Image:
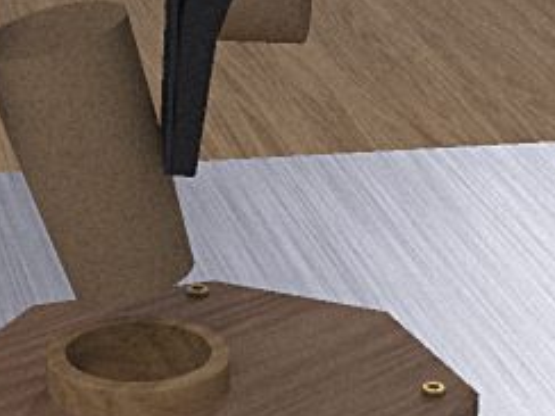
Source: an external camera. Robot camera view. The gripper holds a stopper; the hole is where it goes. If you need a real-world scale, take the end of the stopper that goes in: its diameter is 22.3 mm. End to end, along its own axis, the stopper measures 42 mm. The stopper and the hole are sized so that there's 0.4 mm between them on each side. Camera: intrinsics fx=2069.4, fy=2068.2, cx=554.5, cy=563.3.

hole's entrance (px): [138, 351]
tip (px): [134, 276]
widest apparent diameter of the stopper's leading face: 124 px
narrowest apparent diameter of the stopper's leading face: 48 px
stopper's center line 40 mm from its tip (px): [54, 40]
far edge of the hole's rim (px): [137, 322]
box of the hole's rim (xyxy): [65, 322, 211, 381]
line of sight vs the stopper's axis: 68°
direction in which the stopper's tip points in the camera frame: [0.19, 0.82, 0.55]
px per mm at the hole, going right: 6.4
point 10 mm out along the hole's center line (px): [136, 293]
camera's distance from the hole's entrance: 33.9 cm
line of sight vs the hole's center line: 66°
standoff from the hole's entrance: 9 mm
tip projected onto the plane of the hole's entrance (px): [136, 326]
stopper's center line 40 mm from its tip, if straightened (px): [125, 31]
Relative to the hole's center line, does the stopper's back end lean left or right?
left
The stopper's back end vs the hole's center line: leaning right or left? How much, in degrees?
left, 15°
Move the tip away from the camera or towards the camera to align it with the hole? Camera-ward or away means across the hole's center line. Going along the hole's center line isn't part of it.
towards
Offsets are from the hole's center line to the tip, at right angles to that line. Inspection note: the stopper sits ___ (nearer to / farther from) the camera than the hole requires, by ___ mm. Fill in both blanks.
Farther from, 10 mm
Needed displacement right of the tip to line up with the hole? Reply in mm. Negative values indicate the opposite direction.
0
